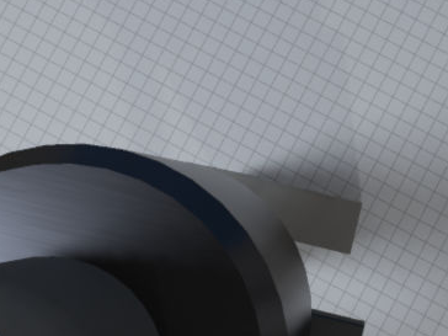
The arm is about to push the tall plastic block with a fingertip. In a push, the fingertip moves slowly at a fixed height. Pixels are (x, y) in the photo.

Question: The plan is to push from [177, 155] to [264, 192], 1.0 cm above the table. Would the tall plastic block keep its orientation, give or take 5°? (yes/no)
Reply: yes
